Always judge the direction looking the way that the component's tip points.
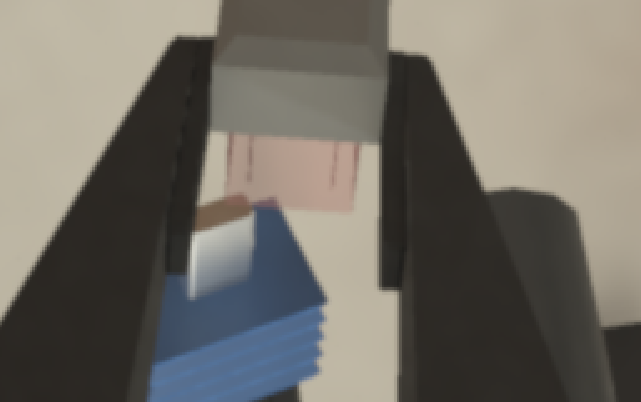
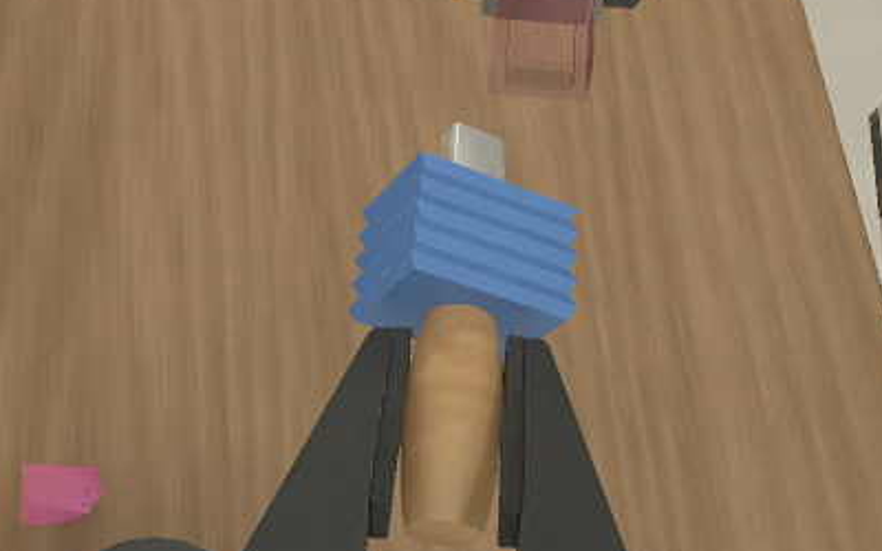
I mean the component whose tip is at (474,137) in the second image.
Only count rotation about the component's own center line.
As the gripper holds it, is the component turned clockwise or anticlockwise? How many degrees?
clockwise, 27 degrees
